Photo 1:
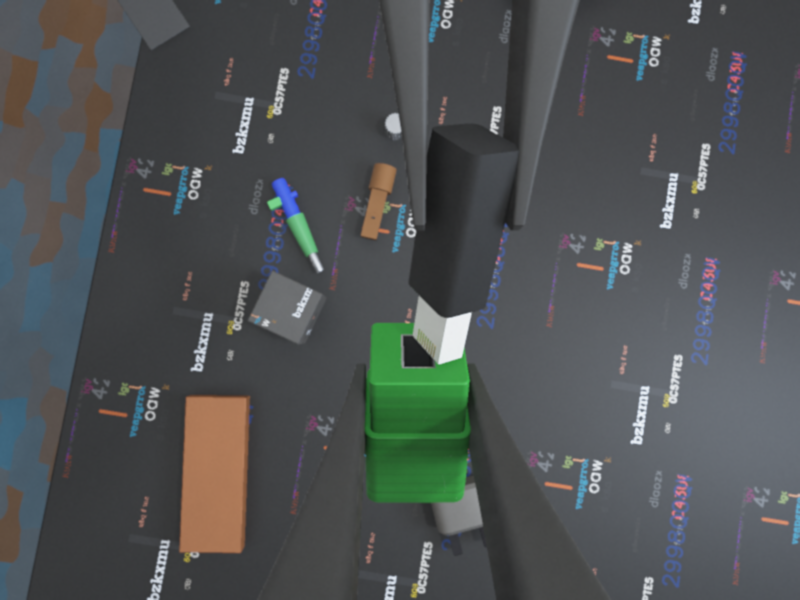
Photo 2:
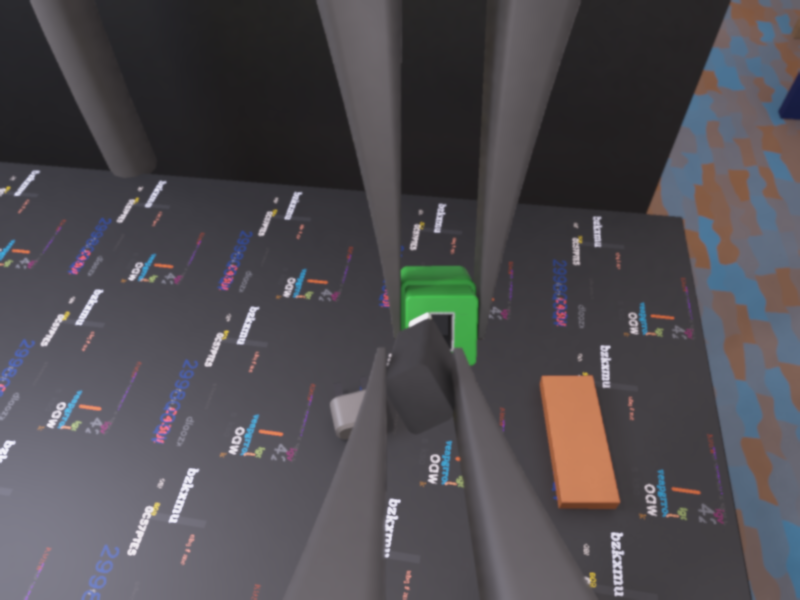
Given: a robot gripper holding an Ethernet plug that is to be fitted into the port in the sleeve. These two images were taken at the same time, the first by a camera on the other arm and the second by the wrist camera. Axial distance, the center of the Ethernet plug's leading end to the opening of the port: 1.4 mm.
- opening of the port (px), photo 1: [417, 350]
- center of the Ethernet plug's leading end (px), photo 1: [436, 347]
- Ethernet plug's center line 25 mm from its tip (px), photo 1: [453, 258]
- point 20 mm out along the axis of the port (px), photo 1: [420, 281]
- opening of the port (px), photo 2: [441, 331]
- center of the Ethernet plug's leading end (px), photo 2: [427, 332]
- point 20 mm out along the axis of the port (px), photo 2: [447, 352]
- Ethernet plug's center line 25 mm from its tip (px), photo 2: [424, 359]
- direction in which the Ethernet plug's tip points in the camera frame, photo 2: [0.11, -0.24, 0.96]
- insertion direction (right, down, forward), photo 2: [0.00, -0.24, 0.97]
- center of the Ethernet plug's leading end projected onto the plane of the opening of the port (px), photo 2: [427, 330]
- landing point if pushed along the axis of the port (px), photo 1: [436, 351]
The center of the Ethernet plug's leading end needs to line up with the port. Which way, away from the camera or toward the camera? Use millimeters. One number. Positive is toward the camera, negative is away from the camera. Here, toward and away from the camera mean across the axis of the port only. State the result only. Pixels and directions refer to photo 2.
-1.3
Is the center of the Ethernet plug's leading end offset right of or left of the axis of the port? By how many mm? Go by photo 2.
4.3 mm left
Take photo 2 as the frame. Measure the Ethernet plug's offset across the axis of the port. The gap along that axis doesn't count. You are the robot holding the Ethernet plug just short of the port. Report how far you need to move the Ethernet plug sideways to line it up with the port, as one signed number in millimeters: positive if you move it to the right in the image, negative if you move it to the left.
+4.3 mm
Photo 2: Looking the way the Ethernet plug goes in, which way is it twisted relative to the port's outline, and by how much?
Counterclockwise, 29.4°
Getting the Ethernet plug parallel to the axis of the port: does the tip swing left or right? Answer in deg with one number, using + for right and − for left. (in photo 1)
5.8
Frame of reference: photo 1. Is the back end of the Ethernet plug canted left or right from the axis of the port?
right
